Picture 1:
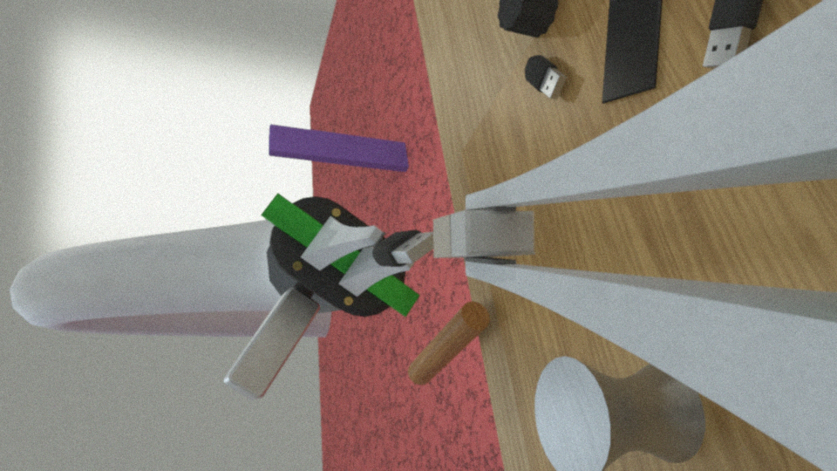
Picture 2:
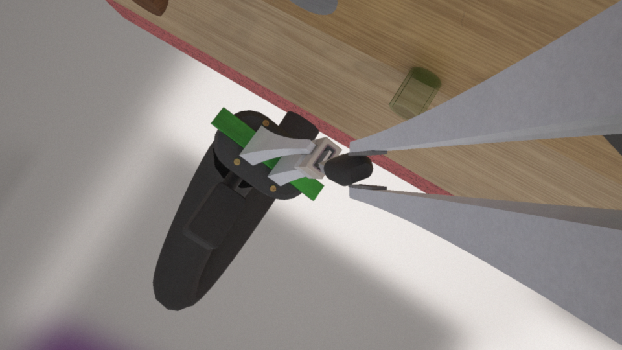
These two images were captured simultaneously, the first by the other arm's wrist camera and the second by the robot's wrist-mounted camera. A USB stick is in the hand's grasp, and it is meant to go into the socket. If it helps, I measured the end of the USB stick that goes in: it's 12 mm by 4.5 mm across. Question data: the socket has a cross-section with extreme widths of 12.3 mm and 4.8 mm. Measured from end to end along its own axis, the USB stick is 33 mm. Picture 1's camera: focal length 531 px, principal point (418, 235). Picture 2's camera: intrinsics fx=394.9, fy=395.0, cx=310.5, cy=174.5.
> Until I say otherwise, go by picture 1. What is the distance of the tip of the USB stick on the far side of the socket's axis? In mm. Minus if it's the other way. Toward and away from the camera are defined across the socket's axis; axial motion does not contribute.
-4.7
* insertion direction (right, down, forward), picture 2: [-0.29, -0.01, 0.96]
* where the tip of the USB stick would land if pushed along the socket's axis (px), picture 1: (448, 243)
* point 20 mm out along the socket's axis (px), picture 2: (339, 156)
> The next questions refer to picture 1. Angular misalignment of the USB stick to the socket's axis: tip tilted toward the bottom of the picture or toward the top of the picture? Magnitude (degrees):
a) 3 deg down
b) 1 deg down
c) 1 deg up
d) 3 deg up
a
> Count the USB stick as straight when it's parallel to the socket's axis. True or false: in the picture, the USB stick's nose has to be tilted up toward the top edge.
True
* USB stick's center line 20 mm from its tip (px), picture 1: (398, 248)
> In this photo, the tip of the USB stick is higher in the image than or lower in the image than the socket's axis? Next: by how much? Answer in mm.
0.7 mm lower
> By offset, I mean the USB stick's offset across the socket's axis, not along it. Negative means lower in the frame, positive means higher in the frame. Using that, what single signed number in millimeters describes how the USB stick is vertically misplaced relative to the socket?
-0.7 mm
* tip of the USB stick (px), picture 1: (423, 247)
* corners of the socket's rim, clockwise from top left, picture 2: (327, 144), (335, 150), (321, 171), (313, 165)
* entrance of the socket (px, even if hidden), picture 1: (463, 238)
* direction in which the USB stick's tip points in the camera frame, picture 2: [-0.23, -0.13, 0.96]
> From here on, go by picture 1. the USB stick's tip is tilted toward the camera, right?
no
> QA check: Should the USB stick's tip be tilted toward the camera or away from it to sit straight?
The tip should be tilted 7° toward the camera.
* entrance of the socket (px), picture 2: (324, 157)
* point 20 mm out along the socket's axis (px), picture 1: (439, 242)
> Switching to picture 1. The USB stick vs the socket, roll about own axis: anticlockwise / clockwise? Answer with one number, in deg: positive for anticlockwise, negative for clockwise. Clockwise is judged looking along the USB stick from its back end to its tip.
-33
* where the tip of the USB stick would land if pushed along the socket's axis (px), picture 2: (316, 163)
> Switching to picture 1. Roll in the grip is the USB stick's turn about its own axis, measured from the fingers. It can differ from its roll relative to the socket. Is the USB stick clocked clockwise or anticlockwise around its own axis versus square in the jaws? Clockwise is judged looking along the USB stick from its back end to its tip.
anticlockwise
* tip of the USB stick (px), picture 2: (332, 163)
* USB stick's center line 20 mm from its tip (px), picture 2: (347, 168)
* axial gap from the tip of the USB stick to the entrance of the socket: 21.9 mm
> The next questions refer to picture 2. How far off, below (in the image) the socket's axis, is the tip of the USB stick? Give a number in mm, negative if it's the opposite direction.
+2.6
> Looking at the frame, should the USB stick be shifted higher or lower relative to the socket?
Higher
